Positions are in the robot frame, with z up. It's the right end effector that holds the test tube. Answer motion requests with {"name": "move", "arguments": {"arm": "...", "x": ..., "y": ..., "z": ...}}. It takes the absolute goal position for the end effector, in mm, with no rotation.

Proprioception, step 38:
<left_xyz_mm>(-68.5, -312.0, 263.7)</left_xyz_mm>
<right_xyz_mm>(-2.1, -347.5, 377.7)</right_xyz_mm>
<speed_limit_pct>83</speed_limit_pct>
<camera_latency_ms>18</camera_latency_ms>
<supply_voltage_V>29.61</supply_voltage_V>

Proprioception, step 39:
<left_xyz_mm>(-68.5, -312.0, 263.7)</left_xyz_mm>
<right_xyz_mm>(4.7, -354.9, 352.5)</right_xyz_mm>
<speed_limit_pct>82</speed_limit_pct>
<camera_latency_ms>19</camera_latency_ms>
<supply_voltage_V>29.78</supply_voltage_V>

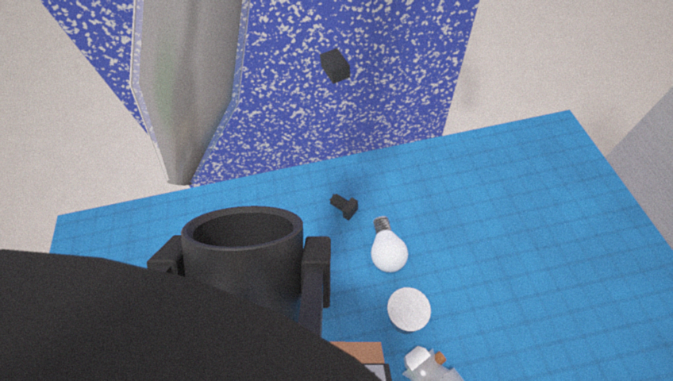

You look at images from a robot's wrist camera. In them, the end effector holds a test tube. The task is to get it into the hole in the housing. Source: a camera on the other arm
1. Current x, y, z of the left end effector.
(-68.5, -312.0, 263.7)

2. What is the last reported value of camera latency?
19 ms

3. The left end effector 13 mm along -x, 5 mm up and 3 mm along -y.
{"name": "move", "arguments": {"arm": "left", "x": -81.5, "y": -315.0, "z": 268.7}}
